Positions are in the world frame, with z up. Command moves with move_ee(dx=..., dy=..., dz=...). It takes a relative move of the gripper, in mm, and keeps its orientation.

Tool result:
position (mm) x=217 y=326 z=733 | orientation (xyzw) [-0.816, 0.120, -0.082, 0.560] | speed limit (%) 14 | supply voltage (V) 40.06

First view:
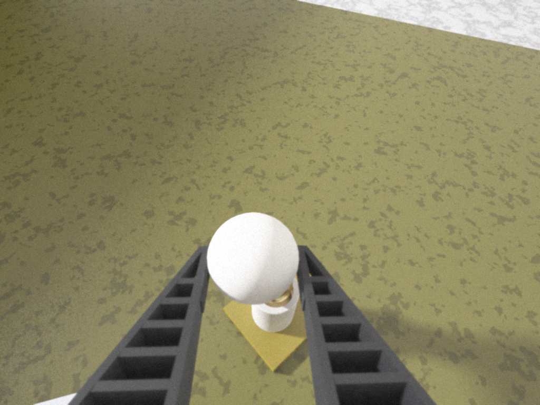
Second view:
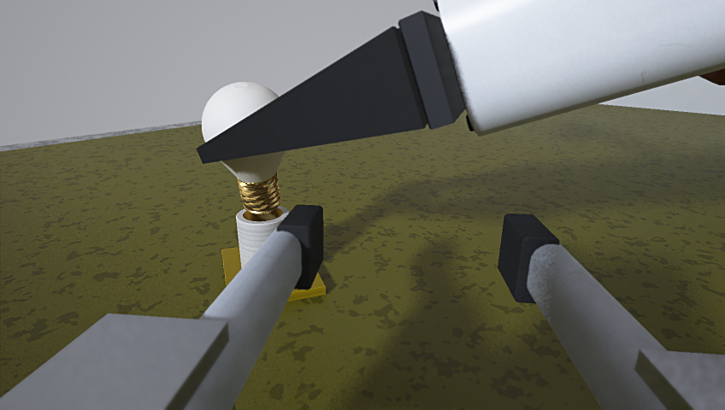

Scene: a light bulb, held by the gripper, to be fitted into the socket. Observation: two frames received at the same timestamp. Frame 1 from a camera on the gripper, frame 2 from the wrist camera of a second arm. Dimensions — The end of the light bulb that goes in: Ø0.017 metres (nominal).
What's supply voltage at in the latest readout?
40.06 V
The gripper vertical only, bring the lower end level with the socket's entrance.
move_ee(dx=0, dy=0, dz=-5)
